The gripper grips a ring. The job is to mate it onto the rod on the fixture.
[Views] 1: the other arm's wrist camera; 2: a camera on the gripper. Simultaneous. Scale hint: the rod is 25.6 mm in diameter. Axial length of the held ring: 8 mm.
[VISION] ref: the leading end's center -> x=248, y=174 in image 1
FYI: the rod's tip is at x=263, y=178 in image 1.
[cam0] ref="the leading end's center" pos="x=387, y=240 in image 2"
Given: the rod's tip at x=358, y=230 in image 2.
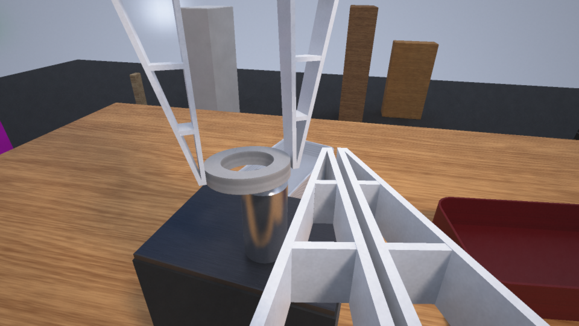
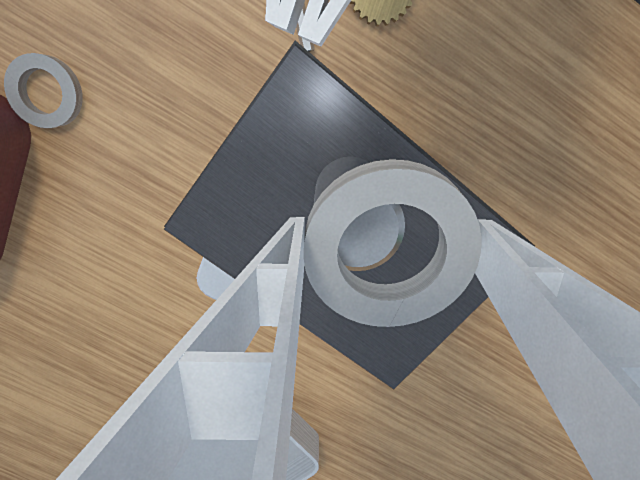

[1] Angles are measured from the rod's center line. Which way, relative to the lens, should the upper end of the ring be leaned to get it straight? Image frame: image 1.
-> Toward the lens
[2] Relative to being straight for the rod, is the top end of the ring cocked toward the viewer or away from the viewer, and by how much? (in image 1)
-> Away from the viewer, 7°
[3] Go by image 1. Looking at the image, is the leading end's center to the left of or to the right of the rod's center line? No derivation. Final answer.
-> left
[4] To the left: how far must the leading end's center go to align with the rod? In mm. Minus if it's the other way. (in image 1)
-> -8
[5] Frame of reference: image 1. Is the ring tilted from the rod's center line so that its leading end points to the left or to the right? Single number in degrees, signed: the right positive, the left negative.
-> +2
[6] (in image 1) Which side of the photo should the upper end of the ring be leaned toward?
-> The right.
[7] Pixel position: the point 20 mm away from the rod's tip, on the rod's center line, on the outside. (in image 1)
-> x=262, y=144
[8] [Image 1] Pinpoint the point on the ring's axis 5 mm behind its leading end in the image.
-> x=247, y=166
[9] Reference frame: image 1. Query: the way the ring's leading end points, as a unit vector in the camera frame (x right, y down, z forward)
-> [0.03, 0.92, 0.38]
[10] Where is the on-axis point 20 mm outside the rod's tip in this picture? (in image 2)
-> x=364, y=256
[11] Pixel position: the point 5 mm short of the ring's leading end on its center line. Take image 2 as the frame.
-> x=390, y=249
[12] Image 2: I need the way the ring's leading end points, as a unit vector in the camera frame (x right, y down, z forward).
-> [0.01, -0.44, 0.90]
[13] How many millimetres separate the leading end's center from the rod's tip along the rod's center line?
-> 3 mm
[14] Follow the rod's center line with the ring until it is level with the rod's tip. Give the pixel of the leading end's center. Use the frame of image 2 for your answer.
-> x=386, y=237
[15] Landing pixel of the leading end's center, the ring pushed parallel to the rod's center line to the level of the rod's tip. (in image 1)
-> x=248, y=179
